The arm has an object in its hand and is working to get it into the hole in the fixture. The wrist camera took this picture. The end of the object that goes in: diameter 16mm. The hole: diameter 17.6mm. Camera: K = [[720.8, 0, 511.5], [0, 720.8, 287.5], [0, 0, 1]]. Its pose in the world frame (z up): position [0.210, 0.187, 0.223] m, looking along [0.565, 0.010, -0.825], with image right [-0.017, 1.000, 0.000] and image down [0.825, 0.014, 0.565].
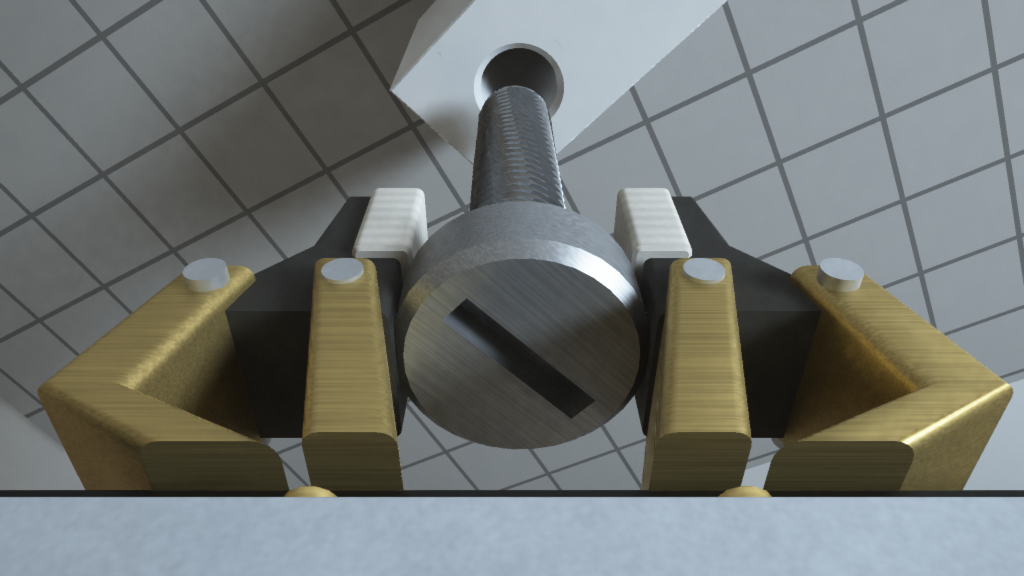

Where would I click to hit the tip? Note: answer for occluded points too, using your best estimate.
[514, 120]

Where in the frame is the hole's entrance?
[519, 88]

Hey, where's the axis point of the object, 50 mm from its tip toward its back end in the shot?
[517, 219]

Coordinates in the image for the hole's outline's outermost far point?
[519, 125]

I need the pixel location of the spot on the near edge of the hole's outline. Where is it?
[518, 49]

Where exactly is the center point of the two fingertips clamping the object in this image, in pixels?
[520, 255]

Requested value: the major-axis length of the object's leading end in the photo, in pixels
66 px

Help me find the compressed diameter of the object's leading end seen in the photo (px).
64 px

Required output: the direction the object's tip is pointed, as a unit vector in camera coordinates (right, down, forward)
[-0.01, -0.52, 0.86]

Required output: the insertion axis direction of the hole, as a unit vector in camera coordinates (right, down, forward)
[0.00, -0.56, 0.83]

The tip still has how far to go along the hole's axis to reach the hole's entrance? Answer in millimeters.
9.4 mm

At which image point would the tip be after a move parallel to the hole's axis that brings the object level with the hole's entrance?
[514, 104]

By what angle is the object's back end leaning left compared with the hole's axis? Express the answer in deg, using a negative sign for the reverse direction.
-0.4

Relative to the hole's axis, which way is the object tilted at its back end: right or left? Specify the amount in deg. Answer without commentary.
right, 0.4°

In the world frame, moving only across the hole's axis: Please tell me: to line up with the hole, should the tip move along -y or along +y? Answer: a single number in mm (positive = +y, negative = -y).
0.9

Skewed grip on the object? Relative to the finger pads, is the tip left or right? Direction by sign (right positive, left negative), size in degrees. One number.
-0.4

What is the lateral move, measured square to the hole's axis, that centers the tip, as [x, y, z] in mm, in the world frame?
[-3.8, 0.9, 0.0]

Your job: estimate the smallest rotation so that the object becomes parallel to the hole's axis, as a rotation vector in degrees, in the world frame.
[0, 3, 0]

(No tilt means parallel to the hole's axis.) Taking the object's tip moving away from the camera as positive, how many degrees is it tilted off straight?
3.2°

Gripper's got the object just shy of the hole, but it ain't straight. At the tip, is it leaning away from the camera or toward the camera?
Away

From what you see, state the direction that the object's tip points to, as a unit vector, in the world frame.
[0.06, -0.01, -1.00]

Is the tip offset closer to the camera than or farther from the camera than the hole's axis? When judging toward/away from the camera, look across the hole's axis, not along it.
farther

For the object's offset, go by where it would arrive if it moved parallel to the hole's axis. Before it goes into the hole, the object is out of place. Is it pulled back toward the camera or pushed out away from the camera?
Pushed out
